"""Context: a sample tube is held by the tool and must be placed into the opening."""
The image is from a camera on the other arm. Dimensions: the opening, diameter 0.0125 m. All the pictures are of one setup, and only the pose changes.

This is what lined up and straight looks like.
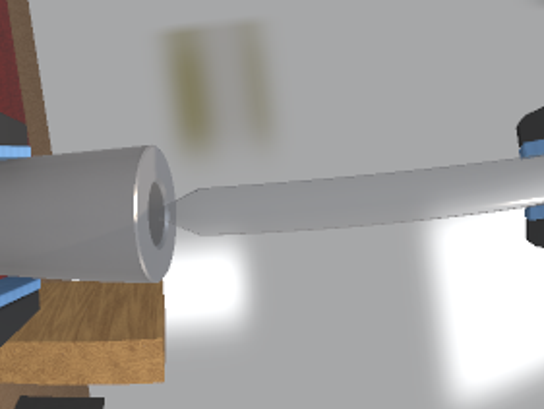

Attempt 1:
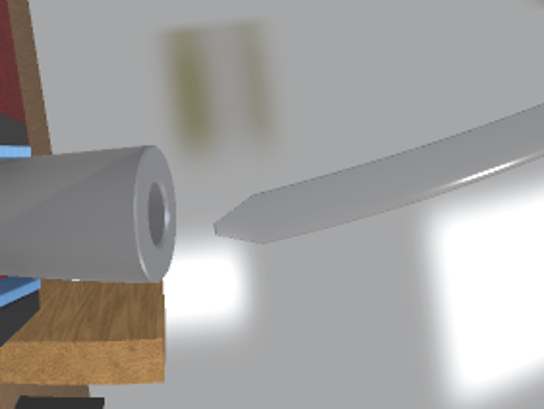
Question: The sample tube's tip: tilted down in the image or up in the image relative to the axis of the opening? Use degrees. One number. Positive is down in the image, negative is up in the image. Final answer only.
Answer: 10

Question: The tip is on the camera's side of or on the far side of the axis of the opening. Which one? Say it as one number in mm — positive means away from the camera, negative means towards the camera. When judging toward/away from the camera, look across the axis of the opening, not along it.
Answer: -2.8

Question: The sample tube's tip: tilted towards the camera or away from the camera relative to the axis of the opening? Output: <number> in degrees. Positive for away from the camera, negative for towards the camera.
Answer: 0
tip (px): (215, 229)
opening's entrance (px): (159, 213)

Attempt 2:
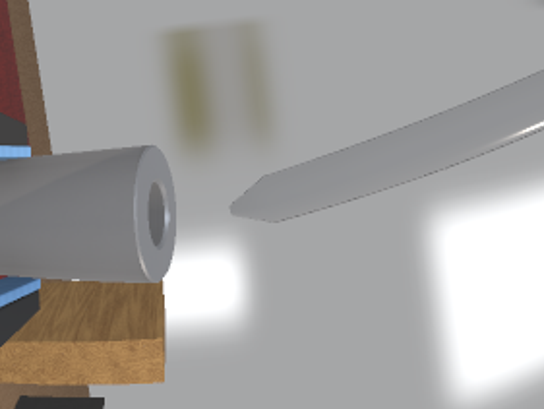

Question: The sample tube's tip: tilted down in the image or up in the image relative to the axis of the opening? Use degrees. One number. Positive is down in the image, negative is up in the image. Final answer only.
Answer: 11

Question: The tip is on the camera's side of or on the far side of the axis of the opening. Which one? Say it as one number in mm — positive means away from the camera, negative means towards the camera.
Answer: 3.0

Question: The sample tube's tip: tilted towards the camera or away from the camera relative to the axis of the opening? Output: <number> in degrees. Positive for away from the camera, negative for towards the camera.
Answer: 14
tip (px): (232, 210)
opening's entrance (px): (159, 213)

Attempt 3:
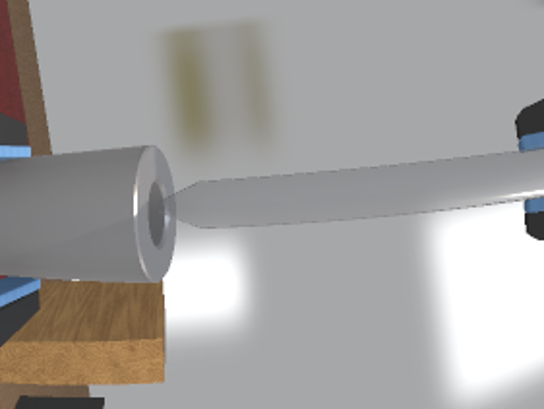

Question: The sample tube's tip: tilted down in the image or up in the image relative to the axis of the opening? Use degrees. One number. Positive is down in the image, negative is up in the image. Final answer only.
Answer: 0

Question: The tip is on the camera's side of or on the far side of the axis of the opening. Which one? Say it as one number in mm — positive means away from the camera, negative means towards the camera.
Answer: 0.1

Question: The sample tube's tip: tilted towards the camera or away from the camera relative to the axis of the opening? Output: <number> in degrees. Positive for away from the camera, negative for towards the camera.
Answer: 0
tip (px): (159, 207)
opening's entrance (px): (159, 213)
